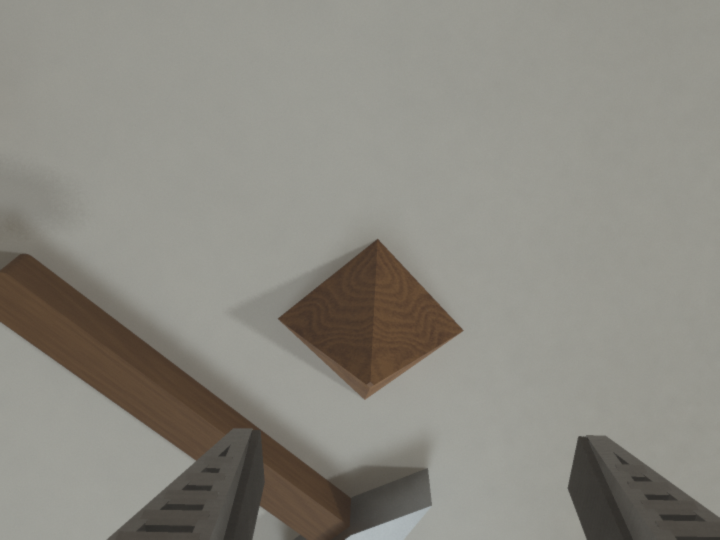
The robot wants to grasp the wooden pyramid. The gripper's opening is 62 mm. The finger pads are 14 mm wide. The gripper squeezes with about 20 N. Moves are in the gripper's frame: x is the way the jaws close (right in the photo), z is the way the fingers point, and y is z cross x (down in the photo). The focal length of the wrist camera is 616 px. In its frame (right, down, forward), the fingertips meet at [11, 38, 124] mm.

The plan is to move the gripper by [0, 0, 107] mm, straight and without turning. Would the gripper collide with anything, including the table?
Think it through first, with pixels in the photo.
Path of the gripper's tip: [416, 458] to [398, 245]
Height above the table: 102 mm to -5 mm
After 103 mm, a finger hits the table at [489, 269].
Answer: Yes.
